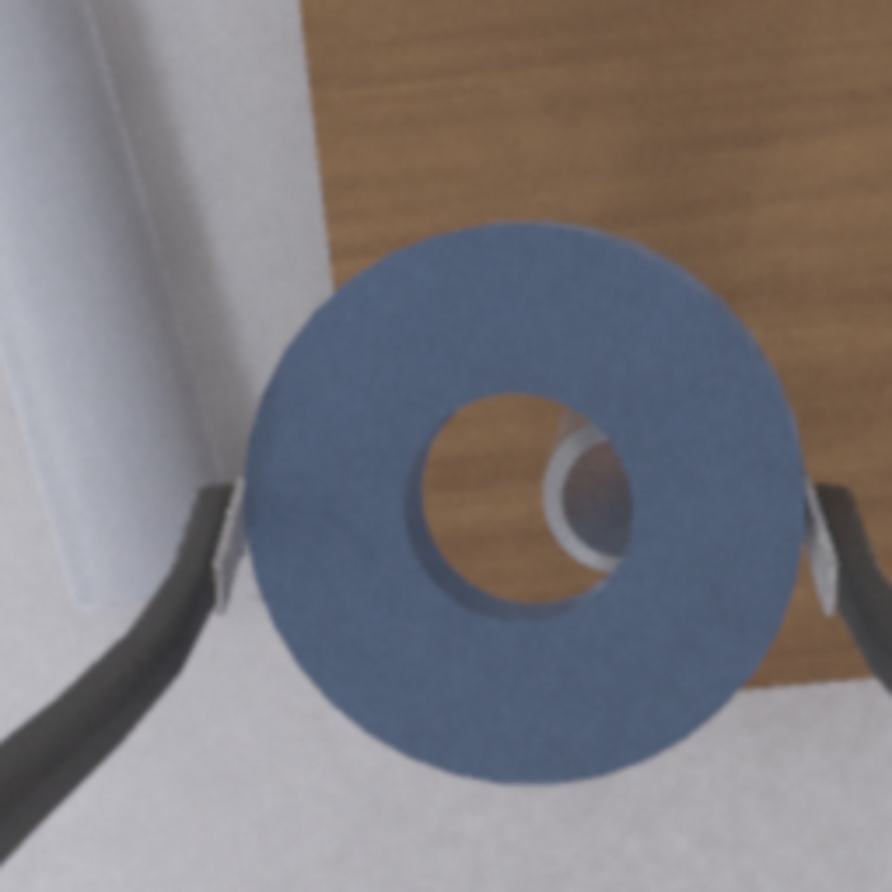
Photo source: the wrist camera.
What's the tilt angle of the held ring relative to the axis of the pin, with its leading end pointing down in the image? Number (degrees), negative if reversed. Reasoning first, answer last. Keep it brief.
Leading end at x=531, y=494
10 mm back along its center line: x=514, y=512
If it were straight, that would be at x=525, y=512
The difference has a component of 0.0 px down in the image
At about 10.8 px/mm, that's 0.0 / 10.8 = 0.0 mm
Its back end leans asin(0.0 / 10) = 0° that way
Answer: 0
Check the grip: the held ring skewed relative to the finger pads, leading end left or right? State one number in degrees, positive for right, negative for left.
10
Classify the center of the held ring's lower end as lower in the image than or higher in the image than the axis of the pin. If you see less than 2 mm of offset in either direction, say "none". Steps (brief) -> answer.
Leading end at x=531, y=494, pin at x=622, y=498
Gap along the axis ≈ 19.5 mm
Pushed straight on, it lands at x=540, y=464
Its miss has a component of 33.5 px up in the image
Scale that way ≈ 9.37 px/mm
Offset = 33.5 / 9.37 = 3.6 mm
Answer: higher
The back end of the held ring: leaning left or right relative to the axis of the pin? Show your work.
Leading end at x=531, y=494
10 mm back along its center line: x=514, y=512
If it were straight, that would be at x=525, y=512
The difference has a component of 11.4 px left
At about 10.93 px/mm, that's 11.4 / 10.93 = 1.0 mm
Its back end leans asin(1.0 / 10) = 6° that way, so its leading end points right
Answer: left
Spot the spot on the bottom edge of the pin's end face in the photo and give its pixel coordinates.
x=621, y=558
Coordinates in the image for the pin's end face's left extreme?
x=561, y=497
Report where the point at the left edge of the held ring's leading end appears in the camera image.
x=267, y=487
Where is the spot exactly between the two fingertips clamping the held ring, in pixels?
x=523, y=500
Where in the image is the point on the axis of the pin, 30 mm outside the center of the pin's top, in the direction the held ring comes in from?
x=619, y=553
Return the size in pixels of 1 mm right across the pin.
9.5
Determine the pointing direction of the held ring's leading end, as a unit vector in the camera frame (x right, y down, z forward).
[0.17, -0.11, 0.98]
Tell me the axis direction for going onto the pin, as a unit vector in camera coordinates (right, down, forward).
[0.06, -0.11, 0.99]
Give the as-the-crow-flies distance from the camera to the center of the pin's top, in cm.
21.8 cm
